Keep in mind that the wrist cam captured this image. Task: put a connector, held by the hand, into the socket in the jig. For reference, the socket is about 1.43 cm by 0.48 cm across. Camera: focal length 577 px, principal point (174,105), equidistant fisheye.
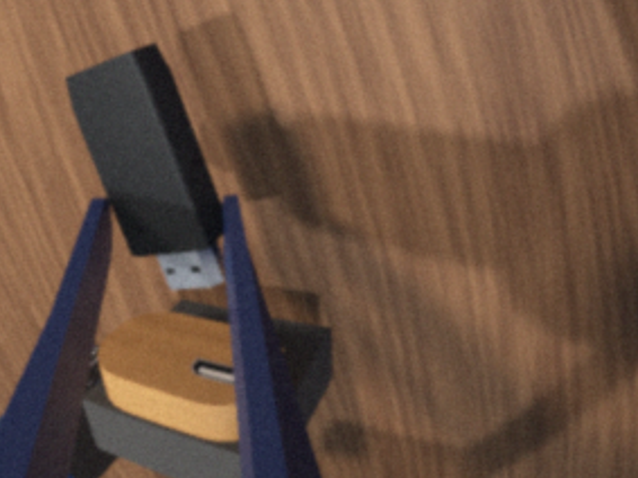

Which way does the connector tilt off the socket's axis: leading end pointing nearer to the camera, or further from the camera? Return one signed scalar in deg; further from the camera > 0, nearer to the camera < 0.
-9
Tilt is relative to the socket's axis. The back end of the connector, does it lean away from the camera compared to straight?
Yes
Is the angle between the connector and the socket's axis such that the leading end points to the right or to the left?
right
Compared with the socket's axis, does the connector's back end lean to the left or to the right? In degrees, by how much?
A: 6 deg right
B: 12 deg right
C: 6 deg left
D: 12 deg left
D
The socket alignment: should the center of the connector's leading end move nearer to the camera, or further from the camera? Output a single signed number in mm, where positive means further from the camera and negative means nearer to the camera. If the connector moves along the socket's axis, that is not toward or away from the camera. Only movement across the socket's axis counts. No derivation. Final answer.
3.1
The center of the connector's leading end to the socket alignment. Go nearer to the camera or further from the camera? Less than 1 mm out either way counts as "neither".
further
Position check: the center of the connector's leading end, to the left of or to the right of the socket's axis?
left
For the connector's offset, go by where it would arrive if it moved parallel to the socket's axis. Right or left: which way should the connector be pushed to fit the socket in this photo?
It should be pushed to the right.
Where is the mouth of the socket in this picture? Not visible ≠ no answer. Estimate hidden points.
(220,372)
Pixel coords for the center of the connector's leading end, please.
(196,283)
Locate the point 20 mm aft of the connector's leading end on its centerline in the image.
(160,193)
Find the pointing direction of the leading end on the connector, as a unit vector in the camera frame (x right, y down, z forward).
[0.35, 0.93, 0.09]
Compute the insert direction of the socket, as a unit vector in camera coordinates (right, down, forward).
[0.14, 0.96, 0.25]
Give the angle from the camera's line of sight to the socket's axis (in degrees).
49 deg
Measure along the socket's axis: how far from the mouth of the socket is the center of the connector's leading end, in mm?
27.4 mm
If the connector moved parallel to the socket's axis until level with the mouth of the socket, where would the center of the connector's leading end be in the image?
(211,382)
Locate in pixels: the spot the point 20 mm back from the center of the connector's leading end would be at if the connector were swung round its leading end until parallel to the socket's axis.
(182,193)
